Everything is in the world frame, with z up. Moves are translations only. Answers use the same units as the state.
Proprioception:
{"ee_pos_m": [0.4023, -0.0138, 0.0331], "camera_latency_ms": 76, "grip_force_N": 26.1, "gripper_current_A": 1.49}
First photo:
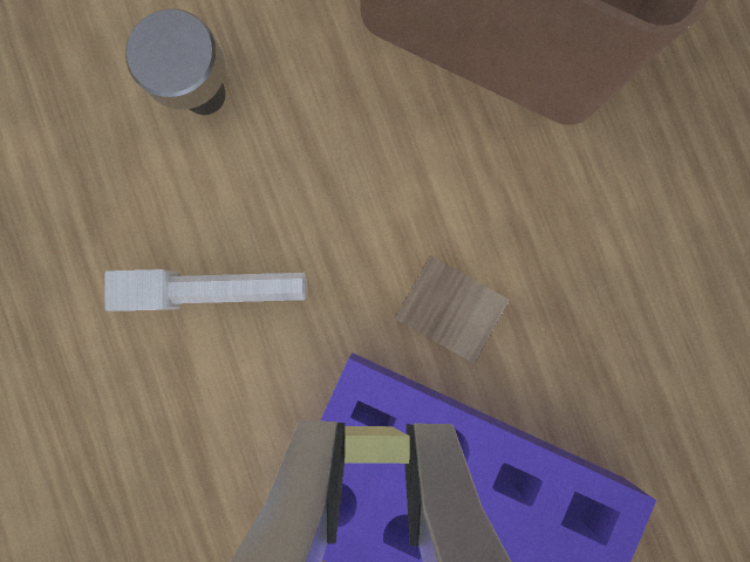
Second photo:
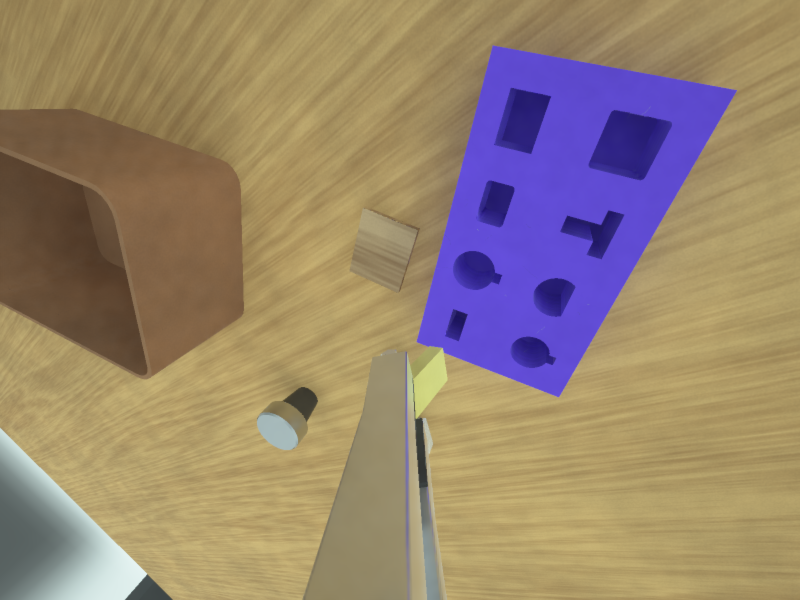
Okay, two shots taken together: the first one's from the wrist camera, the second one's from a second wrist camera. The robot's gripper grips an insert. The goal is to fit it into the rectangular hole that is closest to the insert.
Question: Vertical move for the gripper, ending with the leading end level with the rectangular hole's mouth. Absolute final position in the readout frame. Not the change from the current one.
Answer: [0.4023, -0.0138, 0.0069]
